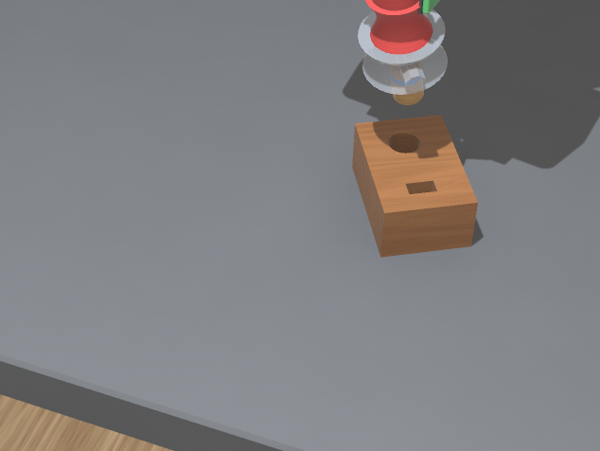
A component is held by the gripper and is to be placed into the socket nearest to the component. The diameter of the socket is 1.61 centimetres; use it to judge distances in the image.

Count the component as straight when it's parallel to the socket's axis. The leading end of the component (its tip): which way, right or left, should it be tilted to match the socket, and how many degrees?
Left, 8.1°

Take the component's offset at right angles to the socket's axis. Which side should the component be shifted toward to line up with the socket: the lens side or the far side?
the lens side

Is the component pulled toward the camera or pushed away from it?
pushed

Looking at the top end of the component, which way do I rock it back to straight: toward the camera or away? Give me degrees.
Away from the camera, 9.9°

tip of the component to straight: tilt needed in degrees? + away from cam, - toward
-9.9°
